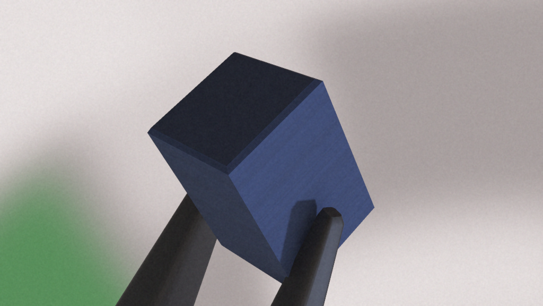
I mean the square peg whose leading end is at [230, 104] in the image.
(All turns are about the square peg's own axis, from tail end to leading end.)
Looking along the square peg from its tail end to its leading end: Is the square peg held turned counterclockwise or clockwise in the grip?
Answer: clockwise
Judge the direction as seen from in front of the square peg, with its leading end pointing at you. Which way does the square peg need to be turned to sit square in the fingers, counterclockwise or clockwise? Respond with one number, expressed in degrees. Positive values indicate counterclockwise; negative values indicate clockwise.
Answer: -12.8
